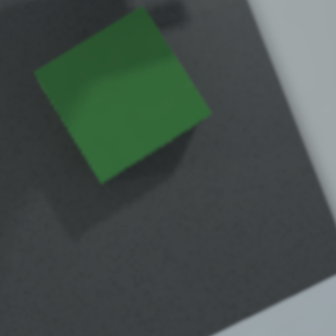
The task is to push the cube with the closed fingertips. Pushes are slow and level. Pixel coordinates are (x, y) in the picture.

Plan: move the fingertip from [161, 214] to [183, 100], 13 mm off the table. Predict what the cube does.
It slides, and turns counterclockwise by about 30° (seen from above).
